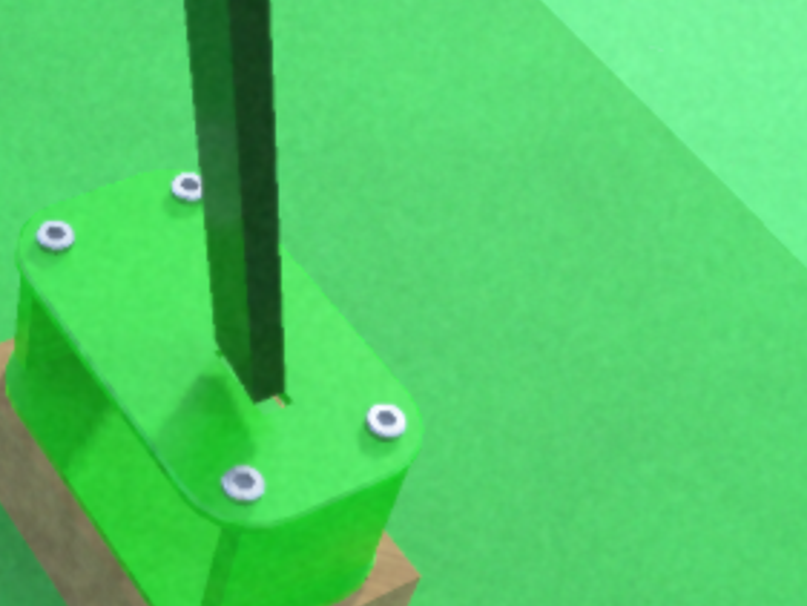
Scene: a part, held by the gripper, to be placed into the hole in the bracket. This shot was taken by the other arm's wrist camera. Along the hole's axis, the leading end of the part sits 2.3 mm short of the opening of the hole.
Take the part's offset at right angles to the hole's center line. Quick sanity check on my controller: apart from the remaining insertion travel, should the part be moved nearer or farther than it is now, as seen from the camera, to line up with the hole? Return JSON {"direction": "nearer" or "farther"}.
{"direction": "farther"}

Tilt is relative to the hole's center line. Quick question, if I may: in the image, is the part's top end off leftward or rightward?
It is off 10.8° leftward.

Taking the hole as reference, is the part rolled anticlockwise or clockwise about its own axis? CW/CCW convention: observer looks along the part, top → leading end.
clockwise

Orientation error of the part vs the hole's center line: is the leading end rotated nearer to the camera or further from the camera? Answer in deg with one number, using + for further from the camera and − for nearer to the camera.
5.2

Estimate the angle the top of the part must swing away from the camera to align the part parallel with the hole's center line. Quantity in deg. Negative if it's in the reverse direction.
5.2

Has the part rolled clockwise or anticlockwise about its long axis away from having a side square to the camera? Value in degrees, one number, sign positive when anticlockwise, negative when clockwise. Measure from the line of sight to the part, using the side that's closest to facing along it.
23.1
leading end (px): (249, 366)
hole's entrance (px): (253, 377)
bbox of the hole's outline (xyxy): [213, 339, 294, 415]
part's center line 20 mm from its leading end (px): (241, 242)
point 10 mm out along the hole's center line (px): (269, 315)
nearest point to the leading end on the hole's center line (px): (257, 363)
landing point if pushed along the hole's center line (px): (246, 379)
